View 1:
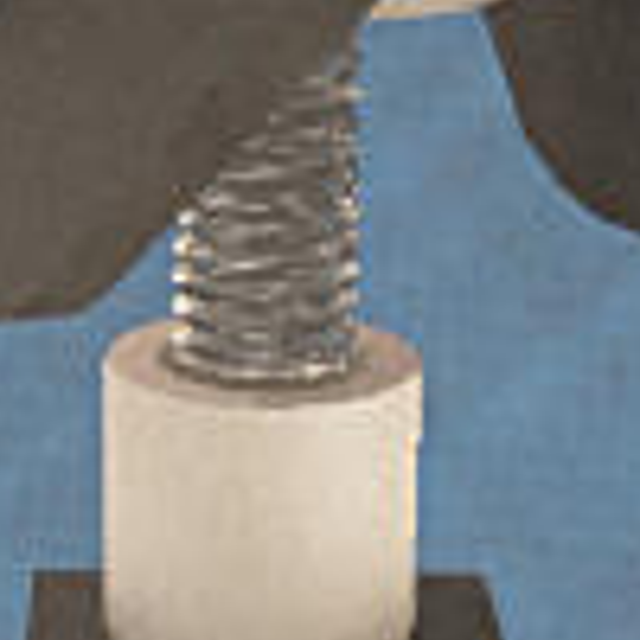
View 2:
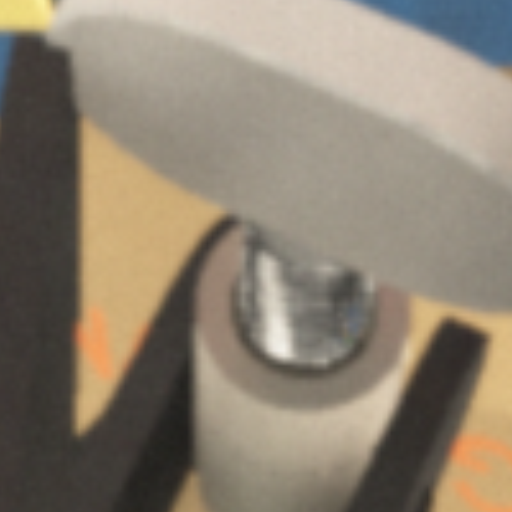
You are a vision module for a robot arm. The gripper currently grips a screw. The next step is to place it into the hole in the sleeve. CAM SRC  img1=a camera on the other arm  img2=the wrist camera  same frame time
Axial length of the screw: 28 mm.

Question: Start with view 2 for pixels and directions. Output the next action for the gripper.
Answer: It's lined up and straight, so guide it straight in.
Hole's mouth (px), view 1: x=263, y=357
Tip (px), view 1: x=263, y=353
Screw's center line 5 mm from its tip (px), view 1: x=266, y=201
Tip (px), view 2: x=304, y=305
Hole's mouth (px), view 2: x=304, y=306
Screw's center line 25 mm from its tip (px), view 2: x=327, y=69
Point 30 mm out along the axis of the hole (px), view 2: x=333, y=12
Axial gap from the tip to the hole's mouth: 0 mm
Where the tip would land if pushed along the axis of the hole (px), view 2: x=304, y=306
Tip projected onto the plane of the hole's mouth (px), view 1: x=263, y=357
